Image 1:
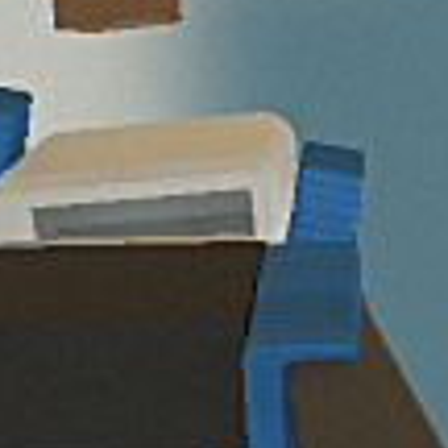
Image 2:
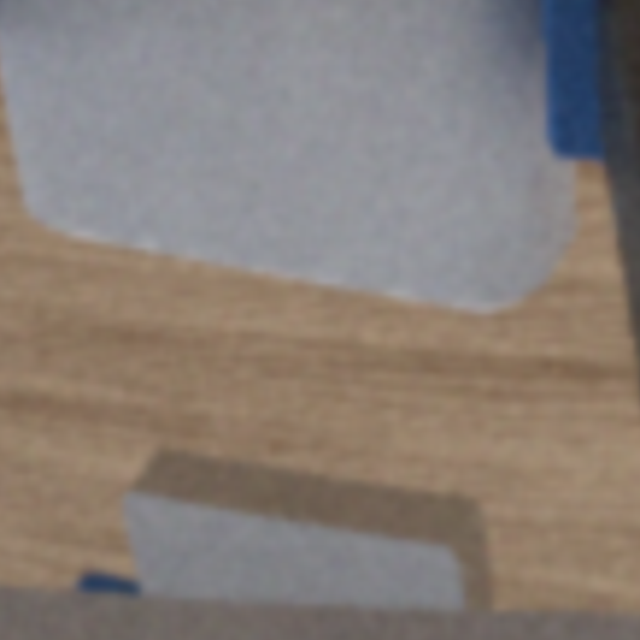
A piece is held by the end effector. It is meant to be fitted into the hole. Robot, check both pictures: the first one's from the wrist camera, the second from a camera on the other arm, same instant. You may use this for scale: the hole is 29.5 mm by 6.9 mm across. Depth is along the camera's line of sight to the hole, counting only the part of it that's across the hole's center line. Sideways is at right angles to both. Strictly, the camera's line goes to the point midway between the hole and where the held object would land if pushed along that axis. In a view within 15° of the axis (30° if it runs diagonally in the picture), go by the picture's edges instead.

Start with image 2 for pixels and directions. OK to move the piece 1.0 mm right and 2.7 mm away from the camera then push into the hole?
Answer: Not yet. That move goes the wrong way. Roll the piece 3° counterclockwise, as seen from its rear end. Shift the piece 1.0 mm right and 2.7 mm towards the camera. Then push it straight in.

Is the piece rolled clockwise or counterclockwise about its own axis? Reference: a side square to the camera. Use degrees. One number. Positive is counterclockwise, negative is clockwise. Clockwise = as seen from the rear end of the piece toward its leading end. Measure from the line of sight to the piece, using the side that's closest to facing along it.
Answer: 27

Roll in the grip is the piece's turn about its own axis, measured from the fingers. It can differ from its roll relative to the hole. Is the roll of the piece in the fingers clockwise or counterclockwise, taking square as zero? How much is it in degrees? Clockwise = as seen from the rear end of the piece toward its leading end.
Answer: 0°
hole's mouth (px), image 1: (142, 223)
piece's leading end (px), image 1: (125, 264)
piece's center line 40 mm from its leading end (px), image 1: (52, 390)
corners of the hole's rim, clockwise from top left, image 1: (31, 207), (251, 187), (256, 238), (38, 257)
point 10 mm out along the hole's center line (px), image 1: (131, 242)
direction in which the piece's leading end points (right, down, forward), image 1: [-0.01, -0.27, 0.96]
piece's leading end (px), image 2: (297, 496)
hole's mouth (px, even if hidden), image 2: (271, 228)
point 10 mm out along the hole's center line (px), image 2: (286, 340)
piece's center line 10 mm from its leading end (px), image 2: (312, 588)
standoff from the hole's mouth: 27.3 mm
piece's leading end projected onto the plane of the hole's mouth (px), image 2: (255, 210)
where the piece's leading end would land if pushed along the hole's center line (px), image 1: (157, 208)
